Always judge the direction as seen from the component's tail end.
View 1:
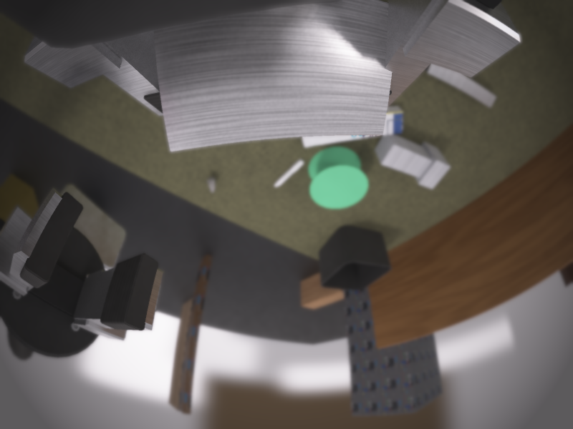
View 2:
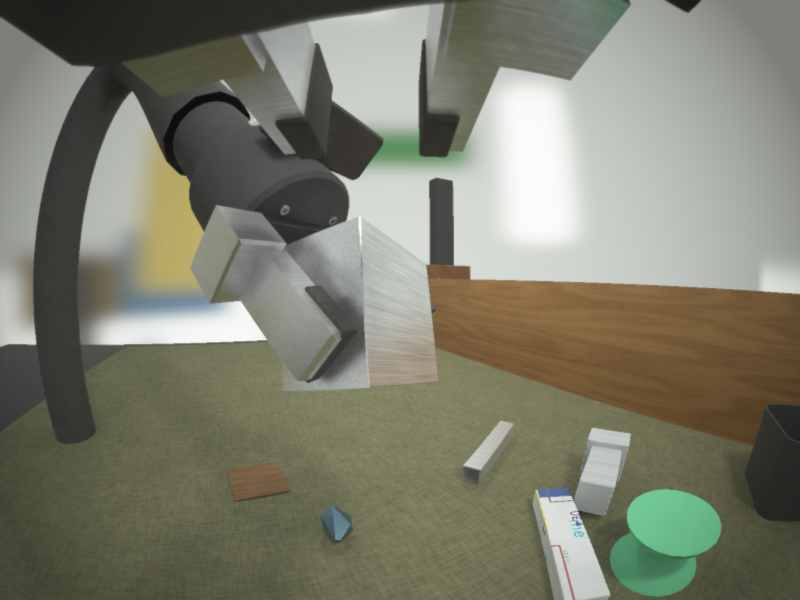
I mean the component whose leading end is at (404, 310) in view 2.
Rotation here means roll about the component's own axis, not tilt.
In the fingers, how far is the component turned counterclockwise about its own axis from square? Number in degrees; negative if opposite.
15

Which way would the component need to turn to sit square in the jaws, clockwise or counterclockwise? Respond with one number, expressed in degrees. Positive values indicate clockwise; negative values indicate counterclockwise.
15

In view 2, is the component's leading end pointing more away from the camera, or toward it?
toward
